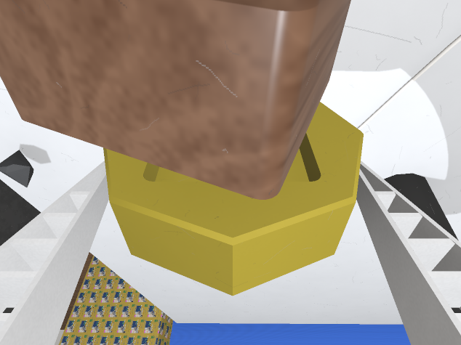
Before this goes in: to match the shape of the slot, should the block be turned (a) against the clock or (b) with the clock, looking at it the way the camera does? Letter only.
a
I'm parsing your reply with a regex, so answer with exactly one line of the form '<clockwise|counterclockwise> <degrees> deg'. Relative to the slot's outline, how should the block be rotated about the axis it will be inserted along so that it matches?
counterclockwise 24 deg
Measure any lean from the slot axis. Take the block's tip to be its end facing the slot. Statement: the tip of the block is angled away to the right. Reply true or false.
false
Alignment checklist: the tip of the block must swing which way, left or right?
right
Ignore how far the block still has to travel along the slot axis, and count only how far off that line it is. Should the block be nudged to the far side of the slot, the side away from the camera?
Yes
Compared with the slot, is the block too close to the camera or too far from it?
Too close
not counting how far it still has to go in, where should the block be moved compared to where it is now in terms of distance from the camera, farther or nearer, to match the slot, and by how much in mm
farther, 25.4 mm
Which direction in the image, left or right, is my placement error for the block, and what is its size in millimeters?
Left, 8.9 mm
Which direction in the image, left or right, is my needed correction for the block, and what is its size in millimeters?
Right, 8.9 mm
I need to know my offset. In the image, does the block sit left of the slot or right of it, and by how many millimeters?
Left of it, 8.9 mm
